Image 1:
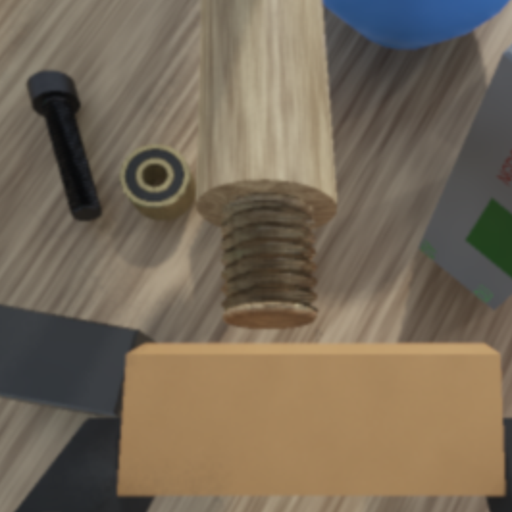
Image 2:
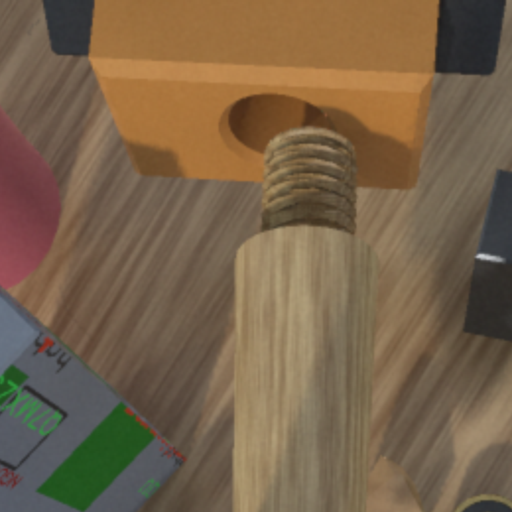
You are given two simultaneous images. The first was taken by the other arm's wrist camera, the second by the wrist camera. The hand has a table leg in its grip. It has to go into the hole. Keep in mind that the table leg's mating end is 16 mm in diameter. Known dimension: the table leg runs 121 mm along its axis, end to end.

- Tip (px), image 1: (270, 320)
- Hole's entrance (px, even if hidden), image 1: (309, 356)
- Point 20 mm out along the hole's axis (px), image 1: (311, 242)
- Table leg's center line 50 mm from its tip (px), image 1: (264, 46)
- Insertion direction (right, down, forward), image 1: [0.00, 0.99, -0.16]
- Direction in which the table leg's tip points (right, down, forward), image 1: [0.05, 0.99, -0.16]
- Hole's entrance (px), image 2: (278, 134)
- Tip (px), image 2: (310, 154)
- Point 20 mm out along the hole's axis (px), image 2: (268, 245)
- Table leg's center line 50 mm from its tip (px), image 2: (301, 446)
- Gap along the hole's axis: 5.4 mm
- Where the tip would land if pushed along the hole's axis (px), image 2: (313, 124)
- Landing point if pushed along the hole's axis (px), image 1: (269, 353)

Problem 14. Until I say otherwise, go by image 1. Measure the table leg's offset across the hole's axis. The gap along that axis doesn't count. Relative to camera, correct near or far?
Far

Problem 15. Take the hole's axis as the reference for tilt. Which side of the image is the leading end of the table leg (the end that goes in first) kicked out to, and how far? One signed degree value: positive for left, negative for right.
-3°

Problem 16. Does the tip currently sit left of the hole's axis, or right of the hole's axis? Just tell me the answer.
Left
